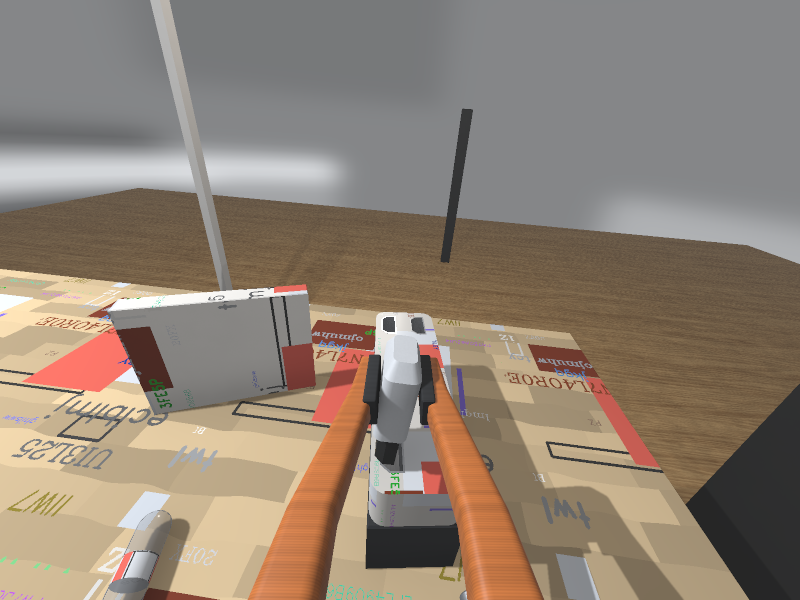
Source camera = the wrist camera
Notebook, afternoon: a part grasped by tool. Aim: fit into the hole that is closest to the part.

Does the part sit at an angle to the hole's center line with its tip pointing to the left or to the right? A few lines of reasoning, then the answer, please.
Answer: Tip at (385, 442)
50 mm back along its center line: (402, 361)
If it were straight, that would be at (390, 361)
The difference has a component of 12.0 px to the right
At about 2.48 px/mm, that's 12.0 / 2.48 = 4.8 mm
Its top leans asin(4.8 / 50) = 6° that way, so its tip points to the left
=> left
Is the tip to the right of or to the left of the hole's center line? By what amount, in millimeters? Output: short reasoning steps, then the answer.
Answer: Tip at (385, 442), hole at (391, 448)
Gap along the axis ≈ 5.1 mm
Pushed straight in, it lands at (384, 449)
Its miss has a component of 7.3 px to the left
Scale that way ≈ 2.04 px/mm
Offset = 7.3 / 2.04 = 3.6 mm
=> 3.6 mm left
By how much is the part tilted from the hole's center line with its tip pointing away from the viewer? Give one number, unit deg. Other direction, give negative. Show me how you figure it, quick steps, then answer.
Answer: If it were straight, the part would be seen about 36° from end-on
It's seen about 37° from end-on
Its top leans 37 - 36 = 1° away from the viewer, so its tip points toward the viewer
=> -1
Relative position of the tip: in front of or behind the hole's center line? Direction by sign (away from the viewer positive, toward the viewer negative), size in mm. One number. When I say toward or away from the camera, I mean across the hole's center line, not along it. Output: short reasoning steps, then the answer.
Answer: Tip at (385, 442), hole at (391, 448)
Gap along the axis ≈ 5.1 mm
Pushed straight in, it lands at (384, 449)
Its miss has a component of 1.5 px toward the viewer
Scale that way ≈ 1.86 px/mm
Offset = 1.5 / 1.86 = 0.8 mm
=> -0.8
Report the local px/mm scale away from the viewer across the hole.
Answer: 1.8
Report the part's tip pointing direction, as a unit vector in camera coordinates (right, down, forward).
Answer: [-0.17, 0.87, 0.46]
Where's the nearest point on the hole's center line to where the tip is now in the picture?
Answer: (392, 441)
